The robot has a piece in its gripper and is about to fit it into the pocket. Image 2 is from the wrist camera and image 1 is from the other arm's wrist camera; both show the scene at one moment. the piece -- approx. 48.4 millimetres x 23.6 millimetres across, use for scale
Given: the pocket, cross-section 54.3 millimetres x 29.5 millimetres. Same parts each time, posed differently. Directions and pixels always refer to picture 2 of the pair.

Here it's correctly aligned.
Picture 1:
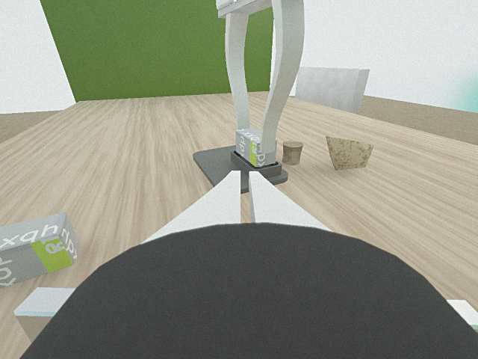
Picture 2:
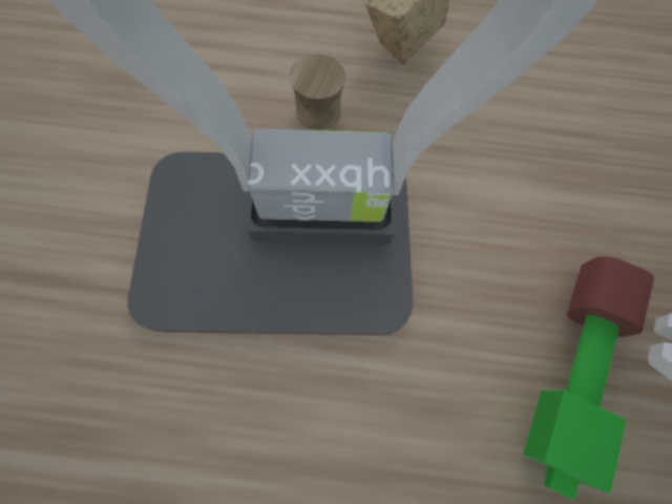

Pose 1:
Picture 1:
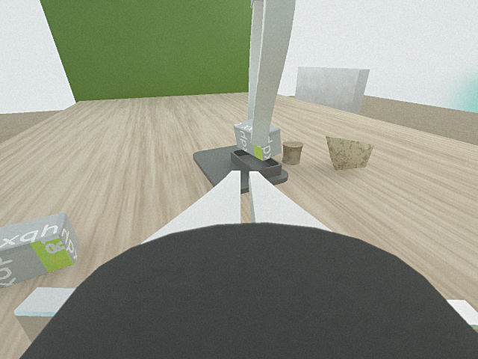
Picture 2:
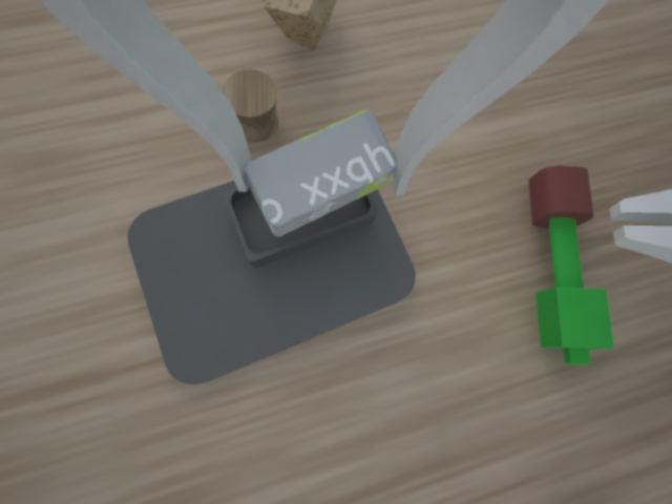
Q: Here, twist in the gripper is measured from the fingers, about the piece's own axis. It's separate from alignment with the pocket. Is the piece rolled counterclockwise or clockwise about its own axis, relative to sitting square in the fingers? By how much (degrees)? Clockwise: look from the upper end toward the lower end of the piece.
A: 28.6° counterclockwise
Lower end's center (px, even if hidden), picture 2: (317, 185)
